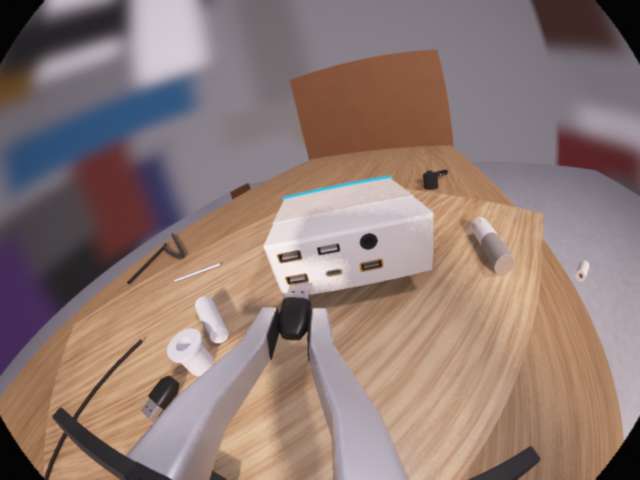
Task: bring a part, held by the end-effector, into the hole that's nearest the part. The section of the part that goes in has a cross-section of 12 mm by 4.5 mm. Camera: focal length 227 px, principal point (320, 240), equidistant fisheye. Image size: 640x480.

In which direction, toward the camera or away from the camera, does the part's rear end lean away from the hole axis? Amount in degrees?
Away, 6°
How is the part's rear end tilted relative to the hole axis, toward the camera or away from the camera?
Away
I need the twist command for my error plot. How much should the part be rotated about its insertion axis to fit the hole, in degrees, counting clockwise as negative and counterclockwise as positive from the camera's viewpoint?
12°
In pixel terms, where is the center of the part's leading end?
(299, 287)
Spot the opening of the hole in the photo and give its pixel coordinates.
(297, 279)
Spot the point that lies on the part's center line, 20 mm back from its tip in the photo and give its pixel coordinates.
(294, 314)
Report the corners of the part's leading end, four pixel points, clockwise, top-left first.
(289, 284), (309, 285), (309, 291), (289, 290)
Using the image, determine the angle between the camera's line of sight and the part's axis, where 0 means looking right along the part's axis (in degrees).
45°
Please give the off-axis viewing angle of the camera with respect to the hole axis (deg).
37°
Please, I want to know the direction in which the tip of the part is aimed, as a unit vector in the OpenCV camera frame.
[0.05, -0.53, 0.84]
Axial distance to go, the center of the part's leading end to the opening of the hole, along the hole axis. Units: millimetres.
9.7 mm
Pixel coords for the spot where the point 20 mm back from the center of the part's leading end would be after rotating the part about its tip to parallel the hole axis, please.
(296, 312)
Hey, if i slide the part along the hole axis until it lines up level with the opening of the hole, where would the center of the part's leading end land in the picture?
(300, 278)
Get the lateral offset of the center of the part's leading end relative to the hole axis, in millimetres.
2.5 mm
